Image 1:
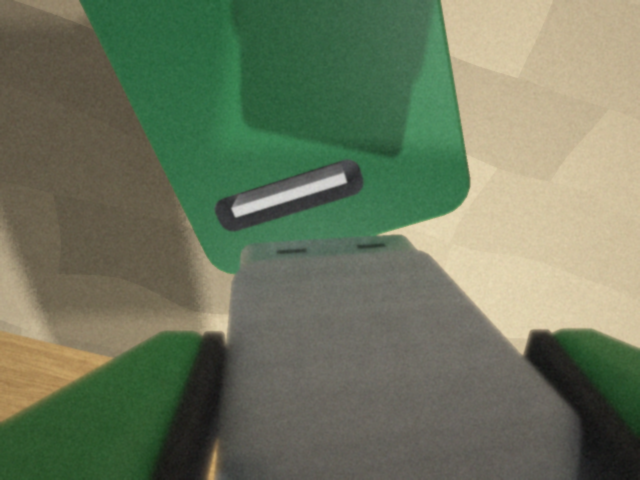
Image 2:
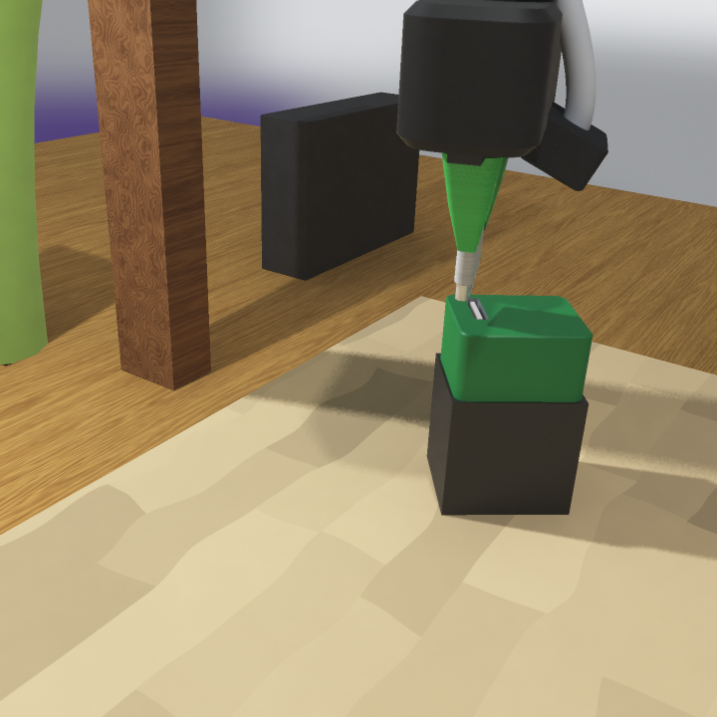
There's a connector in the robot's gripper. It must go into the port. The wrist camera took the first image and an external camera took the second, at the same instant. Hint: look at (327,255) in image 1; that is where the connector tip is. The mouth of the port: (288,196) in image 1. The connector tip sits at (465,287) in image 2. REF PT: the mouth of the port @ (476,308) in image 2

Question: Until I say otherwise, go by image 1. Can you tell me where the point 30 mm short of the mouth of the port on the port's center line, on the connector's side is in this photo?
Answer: (275,269)

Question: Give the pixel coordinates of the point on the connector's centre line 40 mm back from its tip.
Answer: (401,448)

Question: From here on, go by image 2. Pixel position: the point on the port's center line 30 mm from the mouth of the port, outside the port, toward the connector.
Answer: (482,255)

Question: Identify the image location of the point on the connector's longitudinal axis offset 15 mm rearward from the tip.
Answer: (468,262)

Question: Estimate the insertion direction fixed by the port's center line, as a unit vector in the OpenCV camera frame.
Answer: [-0.04, 0.90, 0.44]

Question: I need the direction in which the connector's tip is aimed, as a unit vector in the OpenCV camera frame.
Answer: [-0.03, 0.83, 0.56]

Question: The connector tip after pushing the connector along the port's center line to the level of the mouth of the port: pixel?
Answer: (463,312)

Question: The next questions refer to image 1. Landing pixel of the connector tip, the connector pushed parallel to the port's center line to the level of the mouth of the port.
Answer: (325,225)

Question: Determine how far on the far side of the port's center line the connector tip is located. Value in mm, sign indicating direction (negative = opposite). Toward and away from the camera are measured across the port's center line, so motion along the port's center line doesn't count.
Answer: +5.9

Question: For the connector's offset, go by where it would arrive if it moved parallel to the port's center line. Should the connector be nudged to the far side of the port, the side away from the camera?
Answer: No

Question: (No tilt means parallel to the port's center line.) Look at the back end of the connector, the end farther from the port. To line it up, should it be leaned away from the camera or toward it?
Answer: Away

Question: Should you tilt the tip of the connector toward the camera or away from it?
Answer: toward

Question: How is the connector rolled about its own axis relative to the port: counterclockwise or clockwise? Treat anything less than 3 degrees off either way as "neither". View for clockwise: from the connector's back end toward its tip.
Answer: clockwise

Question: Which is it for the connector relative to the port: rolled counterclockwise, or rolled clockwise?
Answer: clockwise

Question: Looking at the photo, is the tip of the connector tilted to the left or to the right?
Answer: To the left.

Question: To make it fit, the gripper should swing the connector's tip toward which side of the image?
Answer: Right

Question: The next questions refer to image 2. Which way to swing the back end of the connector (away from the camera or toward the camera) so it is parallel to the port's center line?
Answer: away

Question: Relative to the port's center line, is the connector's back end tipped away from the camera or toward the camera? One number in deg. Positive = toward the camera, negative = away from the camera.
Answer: +8.1
